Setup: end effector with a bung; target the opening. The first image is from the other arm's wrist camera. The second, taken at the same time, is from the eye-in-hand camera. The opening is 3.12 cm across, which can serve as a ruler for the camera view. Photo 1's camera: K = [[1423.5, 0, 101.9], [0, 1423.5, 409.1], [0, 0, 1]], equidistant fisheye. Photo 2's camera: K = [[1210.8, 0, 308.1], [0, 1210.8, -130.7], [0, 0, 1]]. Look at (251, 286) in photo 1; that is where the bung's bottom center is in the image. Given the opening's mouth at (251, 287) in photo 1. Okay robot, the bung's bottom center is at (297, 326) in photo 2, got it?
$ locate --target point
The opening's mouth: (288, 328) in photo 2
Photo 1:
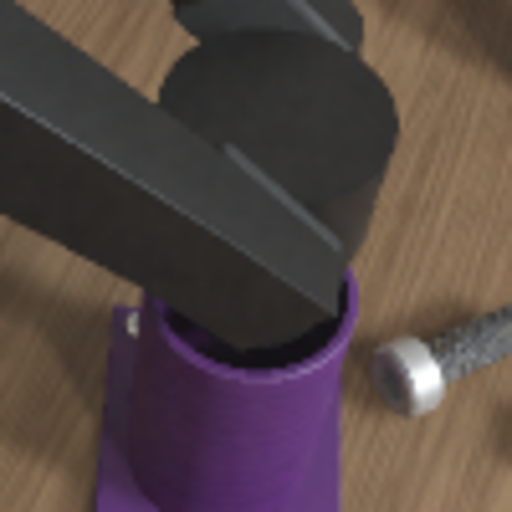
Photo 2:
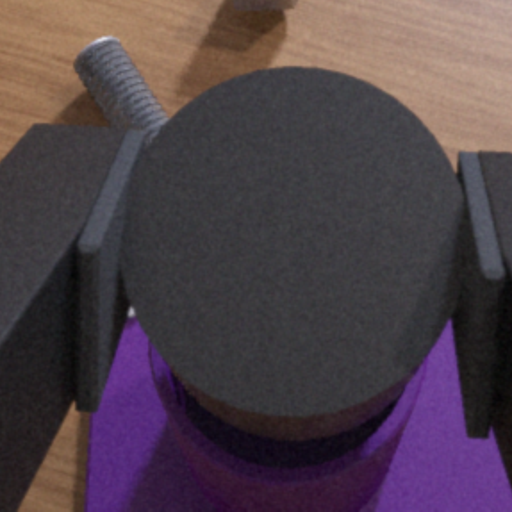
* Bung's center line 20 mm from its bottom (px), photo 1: (264, 205)
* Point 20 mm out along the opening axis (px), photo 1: (267, 208)
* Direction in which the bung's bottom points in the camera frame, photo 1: [-0.01, 0.52, 0.86]
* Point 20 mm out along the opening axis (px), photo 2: (288, 281)
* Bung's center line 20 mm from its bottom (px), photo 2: (296, 283)
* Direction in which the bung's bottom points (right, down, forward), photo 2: [0.00, 0.55, 0.84]
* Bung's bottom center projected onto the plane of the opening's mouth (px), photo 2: (297, 330)
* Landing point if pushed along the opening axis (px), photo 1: (250, 292)
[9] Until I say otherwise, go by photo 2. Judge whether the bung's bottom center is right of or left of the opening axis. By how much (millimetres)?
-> 1.1 mm right
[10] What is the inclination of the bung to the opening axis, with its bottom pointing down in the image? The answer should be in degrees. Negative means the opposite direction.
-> -1.5
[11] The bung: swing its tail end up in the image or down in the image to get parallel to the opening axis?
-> Up
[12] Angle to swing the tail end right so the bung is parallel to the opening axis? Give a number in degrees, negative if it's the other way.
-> +0.7
